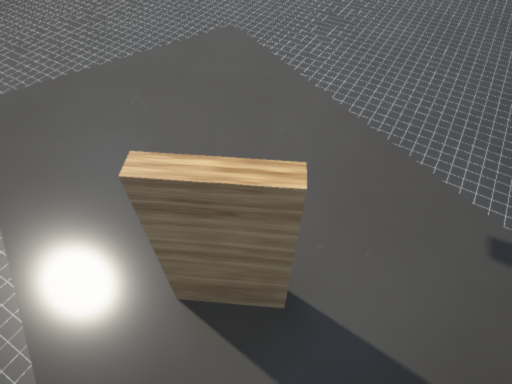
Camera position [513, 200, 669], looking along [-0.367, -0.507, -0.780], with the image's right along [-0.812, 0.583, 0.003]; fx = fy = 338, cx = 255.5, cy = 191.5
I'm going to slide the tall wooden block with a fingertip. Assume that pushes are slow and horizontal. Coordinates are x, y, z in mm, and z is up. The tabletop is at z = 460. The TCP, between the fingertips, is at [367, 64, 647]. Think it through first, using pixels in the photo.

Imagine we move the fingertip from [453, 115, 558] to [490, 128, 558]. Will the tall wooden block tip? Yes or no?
Center of mass: [225, 247]
Path: [253, 164] to [194, 224]
The push is 98 mm up, and the edge of the base is 8 mm past the center of mass.
Tipping takes table friction over about 0.1, and most tables have more.
Answer: Yes
